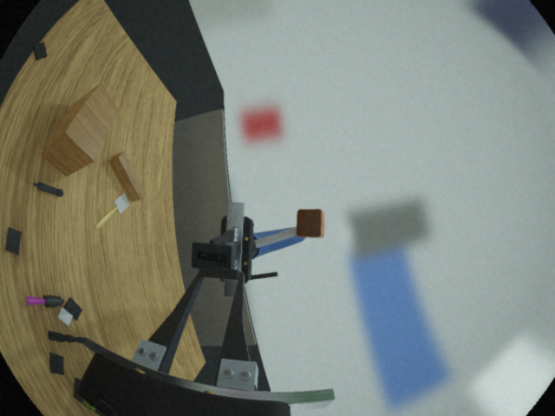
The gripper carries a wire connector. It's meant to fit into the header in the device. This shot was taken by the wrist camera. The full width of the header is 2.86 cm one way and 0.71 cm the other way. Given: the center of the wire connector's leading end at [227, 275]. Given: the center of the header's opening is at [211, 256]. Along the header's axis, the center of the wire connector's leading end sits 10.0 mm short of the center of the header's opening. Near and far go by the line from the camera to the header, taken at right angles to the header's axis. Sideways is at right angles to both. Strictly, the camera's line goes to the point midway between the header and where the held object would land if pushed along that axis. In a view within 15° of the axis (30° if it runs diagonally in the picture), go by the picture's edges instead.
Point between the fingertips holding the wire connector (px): [222, 273]
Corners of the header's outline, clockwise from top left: [197, 250], [227, 254], [227, 262], [196, 258]
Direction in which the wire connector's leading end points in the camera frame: [0.06, 0.40, 0.91]
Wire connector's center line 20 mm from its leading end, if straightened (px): [219, 280]
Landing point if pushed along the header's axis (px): [230, 273]

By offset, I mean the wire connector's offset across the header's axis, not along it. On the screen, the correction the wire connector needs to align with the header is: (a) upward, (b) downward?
(a) upward

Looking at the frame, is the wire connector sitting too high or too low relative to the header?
Too low

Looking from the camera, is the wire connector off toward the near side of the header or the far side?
Near side

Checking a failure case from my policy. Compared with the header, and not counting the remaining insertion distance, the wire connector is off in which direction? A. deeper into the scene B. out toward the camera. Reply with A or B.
B

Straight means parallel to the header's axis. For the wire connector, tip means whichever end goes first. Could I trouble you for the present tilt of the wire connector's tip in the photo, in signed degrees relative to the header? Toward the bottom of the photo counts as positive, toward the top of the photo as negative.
+15°

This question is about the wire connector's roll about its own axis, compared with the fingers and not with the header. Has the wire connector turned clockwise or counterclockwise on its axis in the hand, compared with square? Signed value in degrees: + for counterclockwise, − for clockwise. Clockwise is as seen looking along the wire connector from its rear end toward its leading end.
-1
